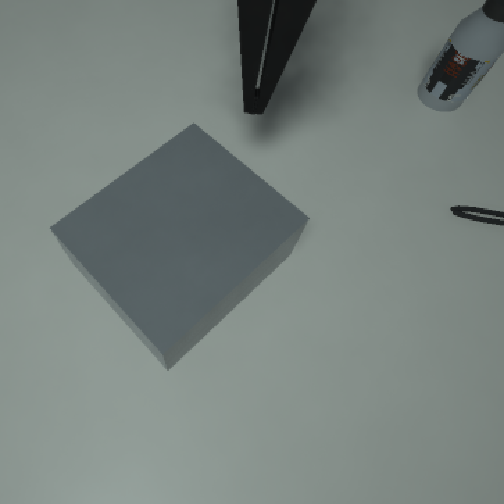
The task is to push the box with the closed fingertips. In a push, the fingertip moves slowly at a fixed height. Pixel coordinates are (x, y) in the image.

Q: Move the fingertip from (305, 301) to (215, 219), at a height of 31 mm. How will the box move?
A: It slides, and turns counterclockwise by about 30° (seen from above).
